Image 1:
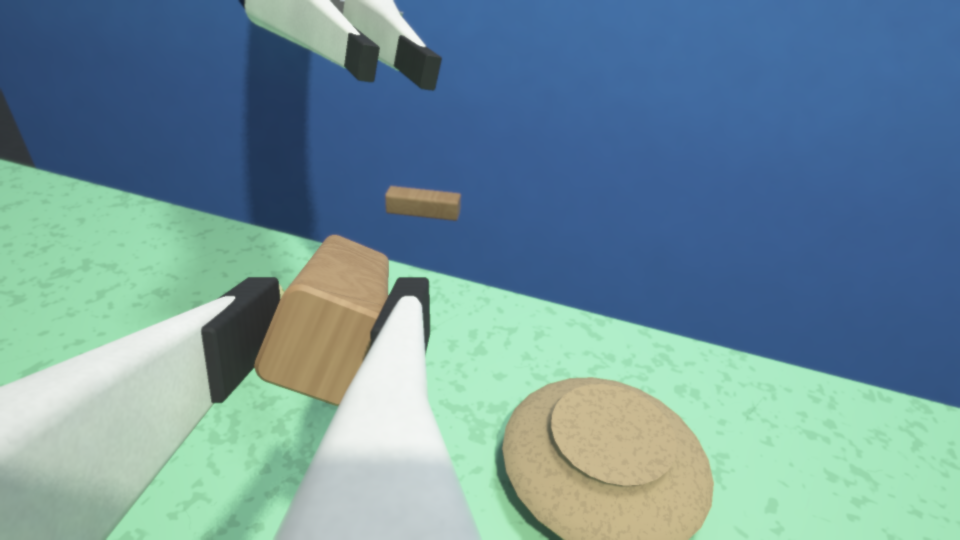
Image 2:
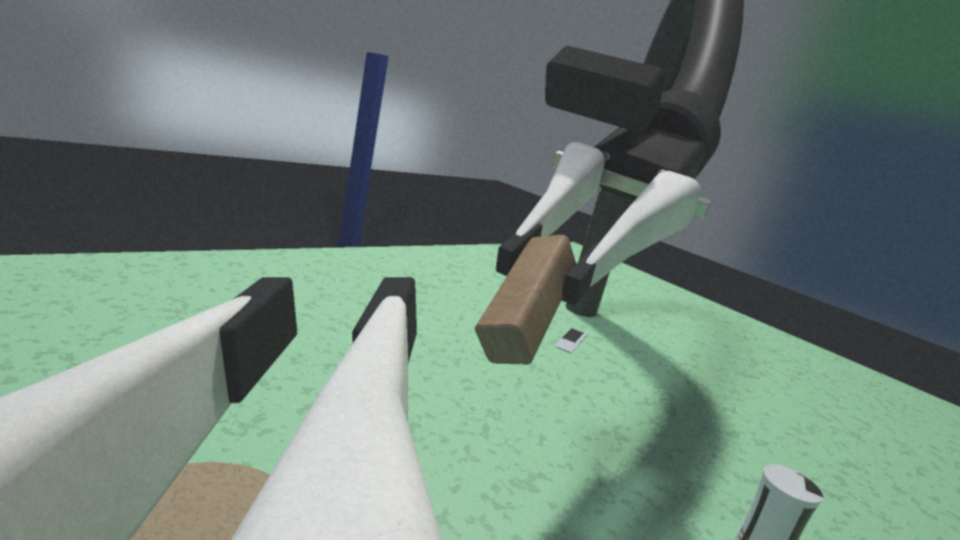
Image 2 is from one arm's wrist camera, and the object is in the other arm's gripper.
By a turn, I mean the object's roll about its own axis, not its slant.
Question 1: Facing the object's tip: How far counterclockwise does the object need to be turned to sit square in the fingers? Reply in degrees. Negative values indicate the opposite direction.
-25
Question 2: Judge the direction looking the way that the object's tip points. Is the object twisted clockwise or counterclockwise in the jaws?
Clockwise
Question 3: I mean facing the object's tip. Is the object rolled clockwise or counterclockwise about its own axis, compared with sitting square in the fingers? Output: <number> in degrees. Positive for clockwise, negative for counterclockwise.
-25
